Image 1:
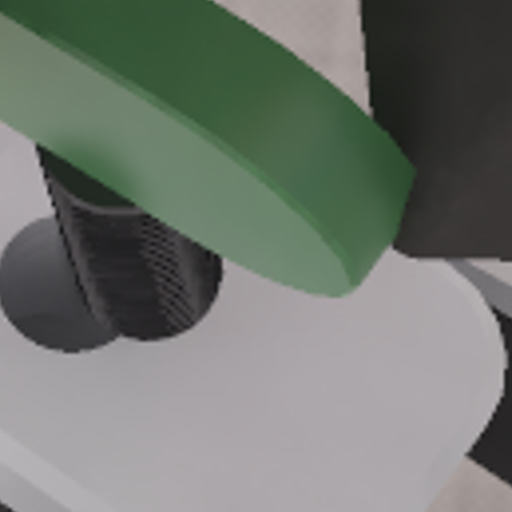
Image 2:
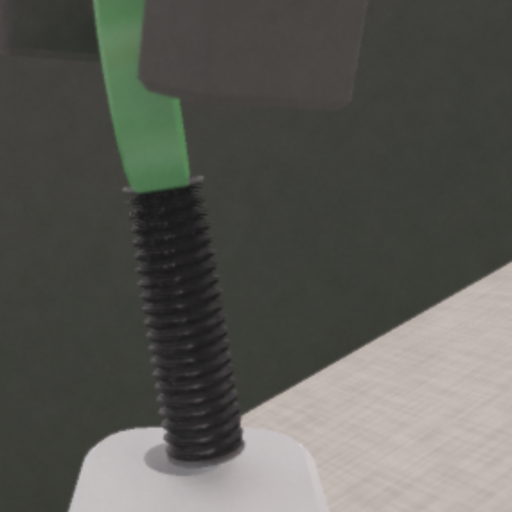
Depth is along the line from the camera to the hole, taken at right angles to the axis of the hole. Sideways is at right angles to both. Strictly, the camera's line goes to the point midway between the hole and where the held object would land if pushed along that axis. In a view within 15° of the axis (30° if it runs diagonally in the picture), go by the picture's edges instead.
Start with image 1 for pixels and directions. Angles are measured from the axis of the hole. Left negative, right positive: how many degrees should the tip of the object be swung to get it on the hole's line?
-7.7°
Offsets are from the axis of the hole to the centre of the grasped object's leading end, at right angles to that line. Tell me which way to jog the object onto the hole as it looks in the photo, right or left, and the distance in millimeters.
Left, 4.0 millimeters
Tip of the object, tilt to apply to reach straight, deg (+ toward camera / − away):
6.9°
